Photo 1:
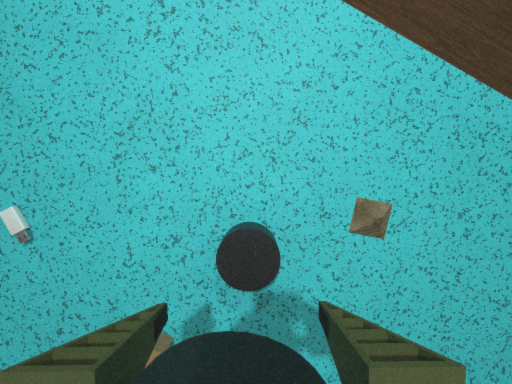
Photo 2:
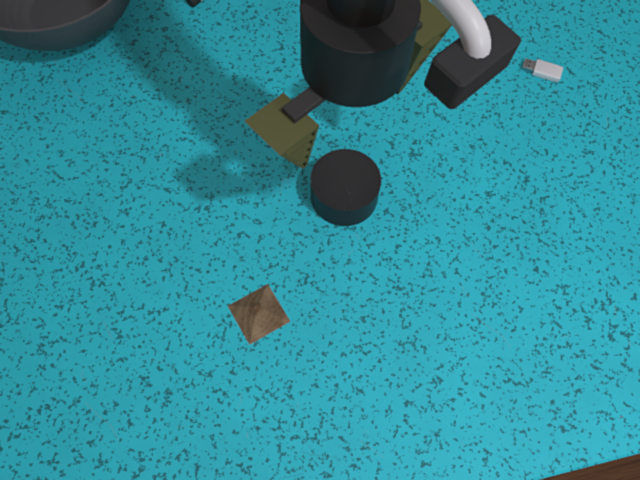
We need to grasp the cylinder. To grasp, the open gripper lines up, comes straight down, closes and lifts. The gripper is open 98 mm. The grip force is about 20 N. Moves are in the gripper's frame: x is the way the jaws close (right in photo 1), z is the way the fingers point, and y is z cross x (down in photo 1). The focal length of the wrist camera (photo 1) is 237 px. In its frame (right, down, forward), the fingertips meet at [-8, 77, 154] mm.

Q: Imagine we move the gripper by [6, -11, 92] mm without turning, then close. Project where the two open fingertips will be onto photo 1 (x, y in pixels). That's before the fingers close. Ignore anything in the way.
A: [205, 250] and [300, 249]

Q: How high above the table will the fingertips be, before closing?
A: 22 mm

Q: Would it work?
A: Yes
